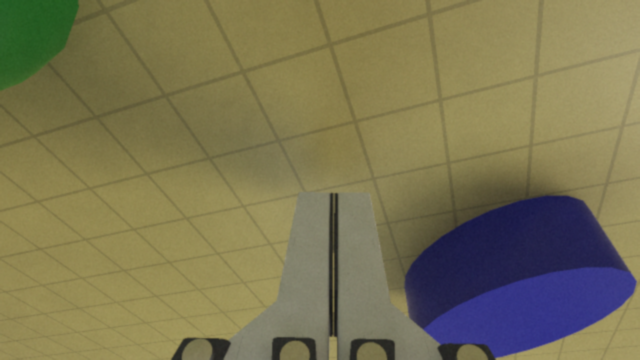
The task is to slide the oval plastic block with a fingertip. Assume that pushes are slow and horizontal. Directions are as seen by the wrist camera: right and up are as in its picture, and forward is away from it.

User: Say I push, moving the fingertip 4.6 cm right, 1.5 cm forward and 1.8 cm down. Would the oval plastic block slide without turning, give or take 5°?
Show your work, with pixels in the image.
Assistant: The push goes from [333, 221] to [490, 276].
In the image, it goes mostly right.
The center of mass is at [496, 288]. Projected to the push's height, it's at [499, 296].
The push's line passes above the center of mass.
Pushing right, above the center of mass, turns it clockwise.
Answer: No

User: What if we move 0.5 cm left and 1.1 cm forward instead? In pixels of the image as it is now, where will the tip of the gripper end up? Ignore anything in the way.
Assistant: [312, 215]

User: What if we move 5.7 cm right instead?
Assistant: [560, 221]

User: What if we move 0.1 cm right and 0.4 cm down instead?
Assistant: [335, 238]

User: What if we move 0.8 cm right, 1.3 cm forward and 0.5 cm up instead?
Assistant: [359, 197]

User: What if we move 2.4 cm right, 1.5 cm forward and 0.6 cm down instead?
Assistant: [415, 234]
